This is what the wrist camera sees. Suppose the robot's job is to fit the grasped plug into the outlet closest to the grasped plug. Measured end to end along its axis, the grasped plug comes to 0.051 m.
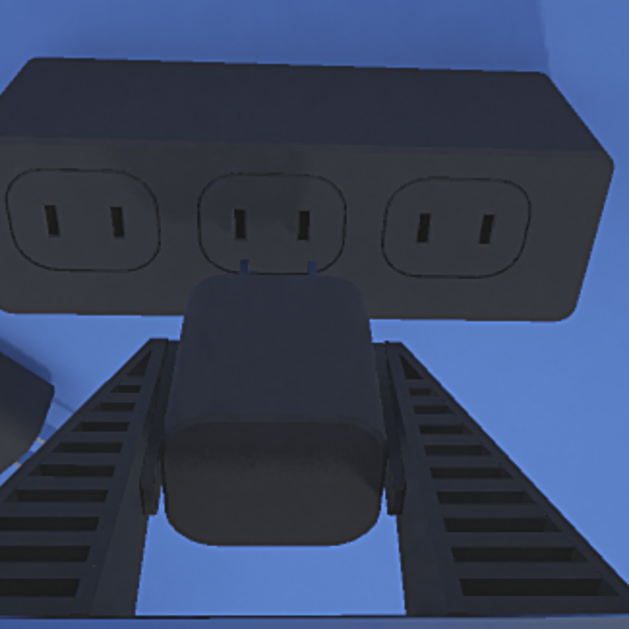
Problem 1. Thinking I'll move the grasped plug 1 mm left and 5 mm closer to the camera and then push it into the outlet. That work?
Yes. It's already straight, so go ahead.

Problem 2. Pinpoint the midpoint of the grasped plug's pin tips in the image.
(278, 272)

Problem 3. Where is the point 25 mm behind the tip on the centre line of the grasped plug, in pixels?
(276, 360)

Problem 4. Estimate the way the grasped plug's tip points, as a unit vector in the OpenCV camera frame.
[-0.03, -0.54, 0.84]

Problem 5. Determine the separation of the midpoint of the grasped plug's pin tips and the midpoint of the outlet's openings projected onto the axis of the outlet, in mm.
10

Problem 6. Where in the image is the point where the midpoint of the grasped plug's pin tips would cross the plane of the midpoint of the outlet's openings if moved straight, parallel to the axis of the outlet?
(278, 245)

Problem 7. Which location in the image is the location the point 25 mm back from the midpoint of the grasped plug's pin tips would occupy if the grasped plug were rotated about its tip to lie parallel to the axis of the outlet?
(276, 360)
